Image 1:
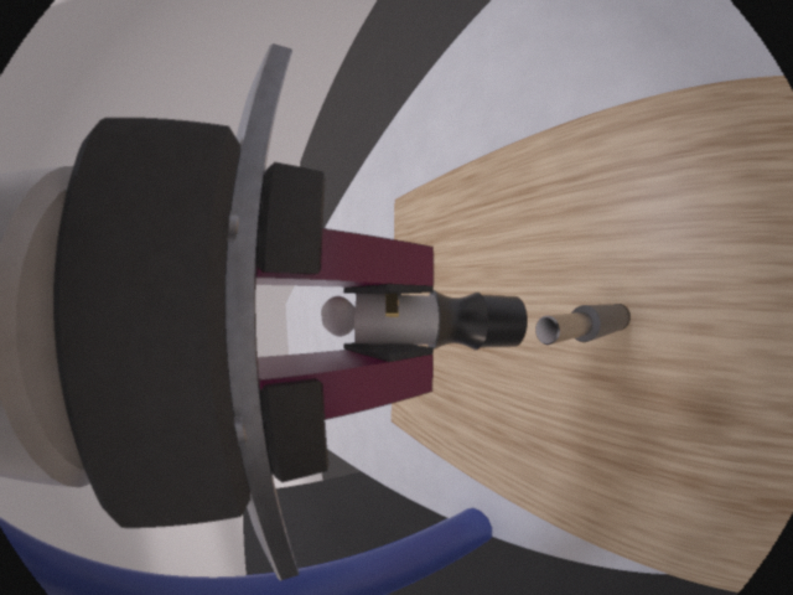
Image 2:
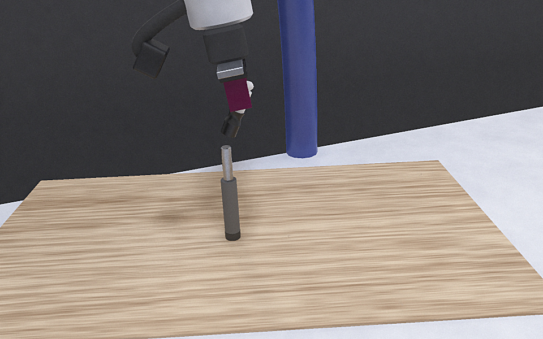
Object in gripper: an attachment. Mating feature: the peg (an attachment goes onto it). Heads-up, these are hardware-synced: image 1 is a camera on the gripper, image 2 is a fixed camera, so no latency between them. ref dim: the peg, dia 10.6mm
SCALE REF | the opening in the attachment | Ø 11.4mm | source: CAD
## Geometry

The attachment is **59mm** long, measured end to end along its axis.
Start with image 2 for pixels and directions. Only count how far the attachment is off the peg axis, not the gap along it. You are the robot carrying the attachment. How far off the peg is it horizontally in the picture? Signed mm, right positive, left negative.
+3.2 mm
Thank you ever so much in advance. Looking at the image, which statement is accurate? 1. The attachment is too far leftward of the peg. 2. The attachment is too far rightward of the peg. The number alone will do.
2
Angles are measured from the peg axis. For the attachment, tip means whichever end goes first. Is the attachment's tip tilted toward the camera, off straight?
No.
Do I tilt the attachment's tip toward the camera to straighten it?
Yes.
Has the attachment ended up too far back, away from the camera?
No
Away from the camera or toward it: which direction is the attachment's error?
Toward the camera.
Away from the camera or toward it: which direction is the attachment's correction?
Away from the camera.
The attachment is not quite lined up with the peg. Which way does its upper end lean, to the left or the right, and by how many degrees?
To the right, 24.0°
